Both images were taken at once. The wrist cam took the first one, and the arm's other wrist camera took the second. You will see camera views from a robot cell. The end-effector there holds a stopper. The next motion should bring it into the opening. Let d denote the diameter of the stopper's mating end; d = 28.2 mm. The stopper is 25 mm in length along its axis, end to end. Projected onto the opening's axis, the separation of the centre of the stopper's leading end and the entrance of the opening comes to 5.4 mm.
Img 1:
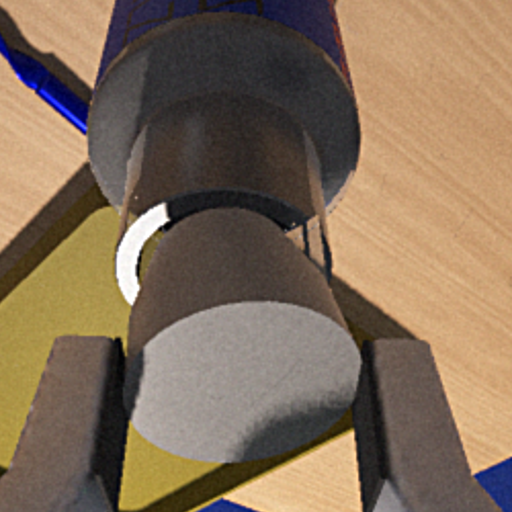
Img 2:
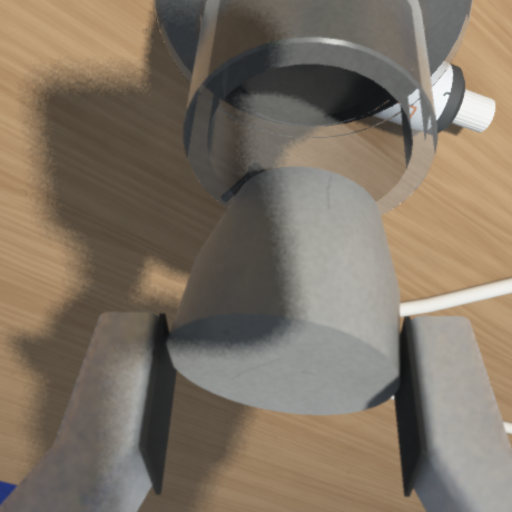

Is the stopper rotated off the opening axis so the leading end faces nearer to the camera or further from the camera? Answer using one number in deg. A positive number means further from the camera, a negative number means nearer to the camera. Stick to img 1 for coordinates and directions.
6

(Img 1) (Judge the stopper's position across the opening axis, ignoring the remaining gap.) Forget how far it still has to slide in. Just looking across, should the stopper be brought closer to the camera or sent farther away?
farther away

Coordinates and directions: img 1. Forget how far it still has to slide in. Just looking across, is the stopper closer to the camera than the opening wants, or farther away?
closer
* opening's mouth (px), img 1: (223,275)
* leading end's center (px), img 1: (222,266)
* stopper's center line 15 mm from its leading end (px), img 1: (234,336)
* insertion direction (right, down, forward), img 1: [-0.02, -0.76, 0.66]
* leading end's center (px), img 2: (307,215)
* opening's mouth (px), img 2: (309,151)
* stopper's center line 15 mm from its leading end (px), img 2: (292,304)
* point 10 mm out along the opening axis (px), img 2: (308,203)
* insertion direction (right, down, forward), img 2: [0.03, -0.82, 0.57]
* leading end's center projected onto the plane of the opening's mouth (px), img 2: (308,188)
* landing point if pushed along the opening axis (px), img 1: (222,242)

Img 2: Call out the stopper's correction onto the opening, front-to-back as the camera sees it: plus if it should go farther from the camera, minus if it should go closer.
-7.3 mm

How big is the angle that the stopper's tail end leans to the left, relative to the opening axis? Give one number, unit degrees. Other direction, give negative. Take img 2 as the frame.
7

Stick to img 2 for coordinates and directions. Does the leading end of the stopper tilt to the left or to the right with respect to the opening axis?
right
